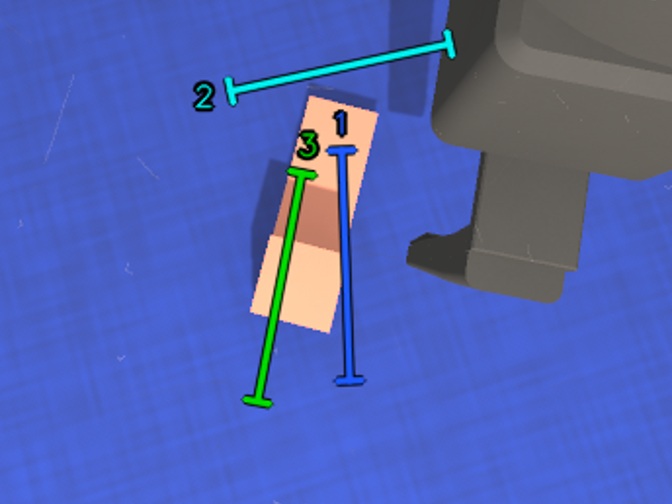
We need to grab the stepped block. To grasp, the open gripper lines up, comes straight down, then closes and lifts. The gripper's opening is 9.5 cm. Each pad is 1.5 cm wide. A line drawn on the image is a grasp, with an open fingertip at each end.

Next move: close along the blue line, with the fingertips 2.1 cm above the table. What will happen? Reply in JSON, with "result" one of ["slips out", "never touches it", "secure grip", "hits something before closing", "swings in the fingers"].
{"result": "slips out"}
